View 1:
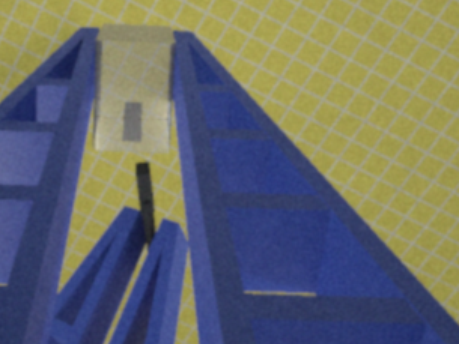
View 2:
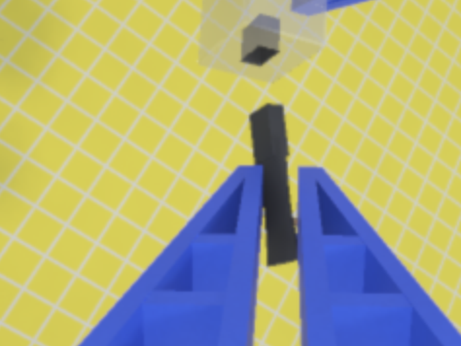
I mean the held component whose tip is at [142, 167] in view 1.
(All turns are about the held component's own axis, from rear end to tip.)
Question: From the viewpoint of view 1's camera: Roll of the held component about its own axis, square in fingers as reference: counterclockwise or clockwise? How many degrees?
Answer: 31 degrees counterclockwise

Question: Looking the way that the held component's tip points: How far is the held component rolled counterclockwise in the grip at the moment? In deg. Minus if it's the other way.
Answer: -31

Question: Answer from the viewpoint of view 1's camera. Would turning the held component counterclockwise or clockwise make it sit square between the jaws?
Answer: clockwise
